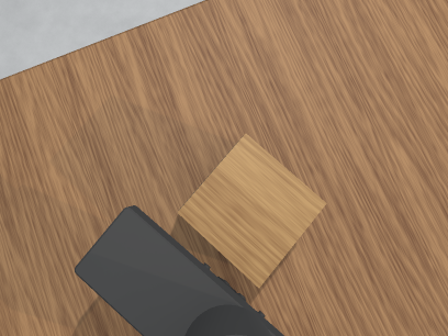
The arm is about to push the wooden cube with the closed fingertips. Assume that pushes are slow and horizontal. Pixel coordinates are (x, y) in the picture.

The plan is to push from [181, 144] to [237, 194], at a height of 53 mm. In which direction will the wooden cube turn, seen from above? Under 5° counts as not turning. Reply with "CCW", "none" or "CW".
none
